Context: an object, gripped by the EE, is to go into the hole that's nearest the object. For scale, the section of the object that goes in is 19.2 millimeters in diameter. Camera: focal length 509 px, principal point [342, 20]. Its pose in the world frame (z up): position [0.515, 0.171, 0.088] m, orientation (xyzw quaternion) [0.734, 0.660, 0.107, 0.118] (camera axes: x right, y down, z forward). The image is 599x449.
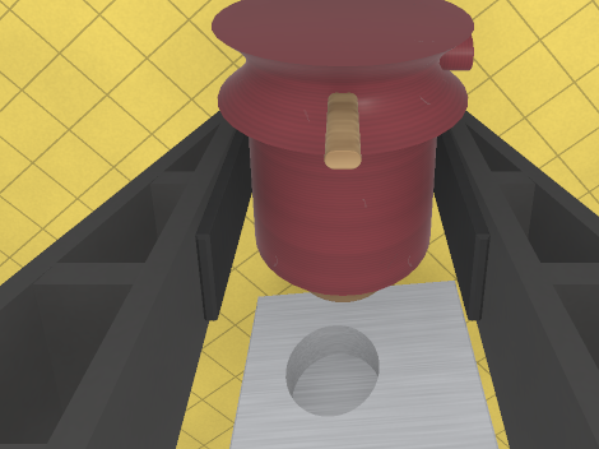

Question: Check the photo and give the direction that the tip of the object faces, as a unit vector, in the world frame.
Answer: [0.99, -0.11, 0.01]

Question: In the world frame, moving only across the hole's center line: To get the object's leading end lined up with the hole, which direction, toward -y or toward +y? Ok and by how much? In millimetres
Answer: 5 mm -y

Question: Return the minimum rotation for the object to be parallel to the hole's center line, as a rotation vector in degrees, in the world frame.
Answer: [0, 0, 6]

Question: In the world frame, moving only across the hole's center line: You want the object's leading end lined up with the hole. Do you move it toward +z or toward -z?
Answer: -z

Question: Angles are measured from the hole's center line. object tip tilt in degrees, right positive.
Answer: -6.1

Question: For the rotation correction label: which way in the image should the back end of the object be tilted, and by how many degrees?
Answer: Left, 6.1°

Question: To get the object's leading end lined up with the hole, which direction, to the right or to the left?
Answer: left

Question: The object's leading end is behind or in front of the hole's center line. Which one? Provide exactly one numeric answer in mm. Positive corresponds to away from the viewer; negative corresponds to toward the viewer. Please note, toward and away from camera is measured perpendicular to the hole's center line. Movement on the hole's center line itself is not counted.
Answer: -2

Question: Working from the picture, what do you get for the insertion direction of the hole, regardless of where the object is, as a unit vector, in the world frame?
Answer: [1.00, 0.00, 0.00]

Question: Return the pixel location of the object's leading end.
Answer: [342, 263]

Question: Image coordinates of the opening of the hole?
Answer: [332, 367]

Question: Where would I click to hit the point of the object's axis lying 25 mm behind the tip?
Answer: [342, 150]

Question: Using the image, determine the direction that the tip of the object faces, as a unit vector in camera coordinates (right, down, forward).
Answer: [0.00, 0.95, 0.31]

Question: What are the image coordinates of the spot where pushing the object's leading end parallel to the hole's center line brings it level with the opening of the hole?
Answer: [356, 368]
